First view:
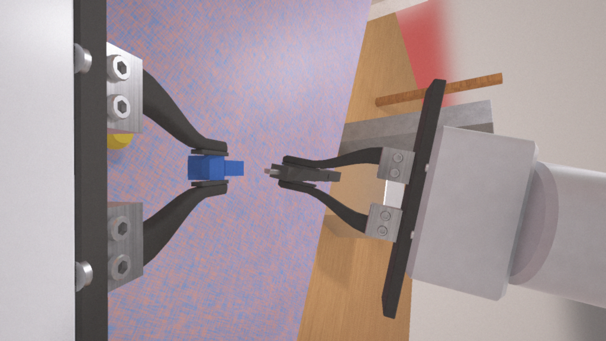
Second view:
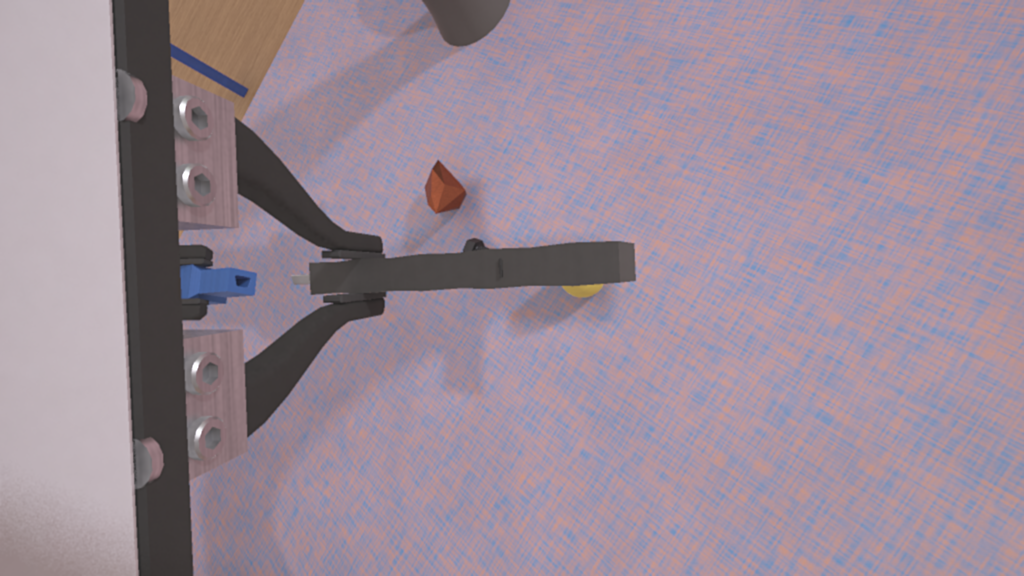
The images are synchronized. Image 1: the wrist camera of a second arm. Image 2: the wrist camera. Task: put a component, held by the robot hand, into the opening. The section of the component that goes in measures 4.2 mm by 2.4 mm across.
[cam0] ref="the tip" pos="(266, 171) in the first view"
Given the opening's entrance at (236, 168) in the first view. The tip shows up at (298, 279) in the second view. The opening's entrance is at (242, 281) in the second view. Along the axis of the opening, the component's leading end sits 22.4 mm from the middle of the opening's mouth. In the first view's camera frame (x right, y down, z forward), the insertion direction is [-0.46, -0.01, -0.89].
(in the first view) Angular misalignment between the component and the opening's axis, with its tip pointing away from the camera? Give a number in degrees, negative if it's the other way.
2.4

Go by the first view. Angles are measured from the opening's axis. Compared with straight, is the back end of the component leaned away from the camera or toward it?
Toward the camera

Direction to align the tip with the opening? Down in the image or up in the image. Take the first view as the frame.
up

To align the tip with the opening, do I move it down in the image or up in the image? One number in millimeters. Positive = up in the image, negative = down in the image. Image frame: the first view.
1.1

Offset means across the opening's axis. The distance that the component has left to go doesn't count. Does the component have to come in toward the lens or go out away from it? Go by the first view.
out

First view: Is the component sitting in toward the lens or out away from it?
in

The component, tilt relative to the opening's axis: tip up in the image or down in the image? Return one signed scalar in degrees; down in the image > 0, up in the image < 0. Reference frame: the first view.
-1.9

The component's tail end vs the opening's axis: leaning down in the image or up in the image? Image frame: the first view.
down

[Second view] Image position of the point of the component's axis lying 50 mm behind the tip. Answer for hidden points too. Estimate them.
(463, 270)

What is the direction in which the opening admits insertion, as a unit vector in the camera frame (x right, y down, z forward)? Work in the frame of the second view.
[-0.90, 0.06, 0.43]

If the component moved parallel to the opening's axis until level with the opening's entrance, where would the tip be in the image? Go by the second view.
(238, 285)

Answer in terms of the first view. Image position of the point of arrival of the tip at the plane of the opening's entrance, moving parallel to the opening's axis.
(238, 171)

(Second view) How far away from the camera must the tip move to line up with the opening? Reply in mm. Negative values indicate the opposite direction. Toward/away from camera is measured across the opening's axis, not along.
1.4

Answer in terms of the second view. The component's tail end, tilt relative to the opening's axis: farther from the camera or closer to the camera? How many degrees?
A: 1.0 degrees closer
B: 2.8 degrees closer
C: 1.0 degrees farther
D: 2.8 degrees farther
B

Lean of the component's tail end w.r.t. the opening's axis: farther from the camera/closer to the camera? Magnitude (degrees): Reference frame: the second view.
closer, 2.8 degrees
